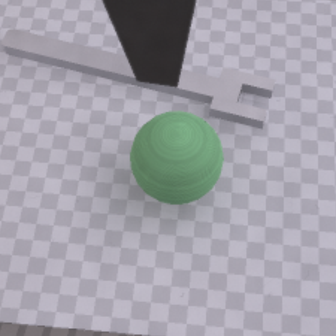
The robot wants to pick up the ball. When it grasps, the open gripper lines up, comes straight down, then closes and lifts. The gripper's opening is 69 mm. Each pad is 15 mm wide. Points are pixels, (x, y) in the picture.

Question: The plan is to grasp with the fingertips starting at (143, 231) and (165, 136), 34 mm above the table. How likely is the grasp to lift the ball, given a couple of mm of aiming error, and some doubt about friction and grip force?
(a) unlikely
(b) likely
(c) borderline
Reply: a
